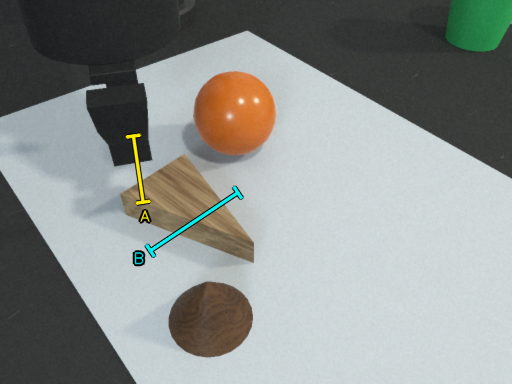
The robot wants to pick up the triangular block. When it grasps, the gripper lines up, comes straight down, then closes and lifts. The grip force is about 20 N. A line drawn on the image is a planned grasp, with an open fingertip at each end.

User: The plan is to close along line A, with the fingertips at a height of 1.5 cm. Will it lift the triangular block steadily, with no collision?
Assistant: No.
